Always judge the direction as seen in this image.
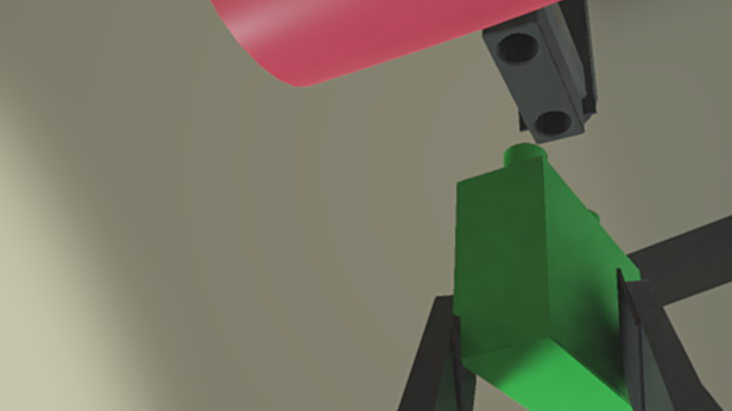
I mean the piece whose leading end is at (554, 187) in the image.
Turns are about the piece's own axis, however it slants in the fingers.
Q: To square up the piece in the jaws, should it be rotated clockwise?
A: Yes
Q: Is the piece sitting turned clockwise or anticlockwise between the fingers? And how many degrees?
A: Anticlockwise, 24°
